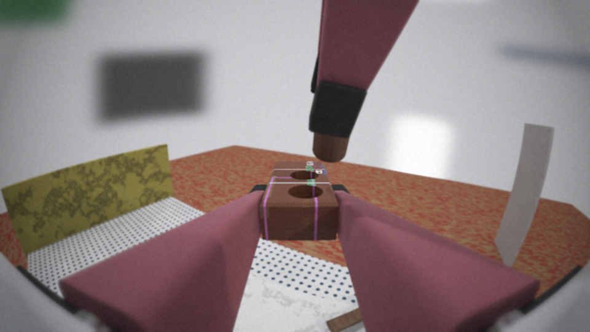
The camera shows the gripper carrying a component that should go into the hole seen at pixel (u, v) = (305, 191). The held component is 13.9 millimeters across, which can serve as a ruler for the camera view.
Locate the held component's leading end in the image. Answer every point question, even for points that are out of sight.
(329, 152)
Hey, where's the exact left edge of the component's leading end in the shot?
(314, 151)
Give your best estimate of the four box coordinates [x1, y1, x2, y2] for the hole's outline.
[287, 185, 323, 198]
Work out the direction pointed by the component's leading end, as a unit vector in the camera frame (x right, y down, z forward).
[-0.02, 0.66, 0.75]
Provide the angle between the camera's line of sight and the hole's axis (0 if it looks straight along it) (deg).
67.1°
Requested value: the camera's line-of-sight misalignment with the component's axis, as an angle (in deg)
46.2°
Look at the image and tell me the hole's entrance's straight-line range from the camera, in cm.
9.1 cm
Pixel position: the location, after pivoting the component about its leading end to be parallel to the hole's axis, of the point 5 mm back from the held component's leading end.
(329, 140)
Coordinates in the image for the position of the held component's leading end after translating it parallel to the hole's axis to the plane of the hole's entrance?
(327, 186)
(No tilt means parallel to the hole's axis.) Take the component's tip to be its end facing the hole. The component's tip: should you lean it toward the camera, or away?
toward
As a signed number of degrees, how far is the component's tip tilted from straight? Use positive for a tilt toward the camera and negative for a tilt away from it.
-31.5°
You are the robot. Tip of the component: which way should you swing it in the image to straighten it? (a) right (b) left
a
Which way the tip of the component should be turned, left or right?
It should be turned to the right.
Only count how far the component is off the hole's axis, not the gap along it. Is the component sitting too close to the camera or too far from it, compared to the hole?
Too far
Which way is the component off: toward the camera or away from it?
Away from the camera, 6.0 mm.
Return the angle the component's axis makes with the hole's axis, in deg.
31.7°
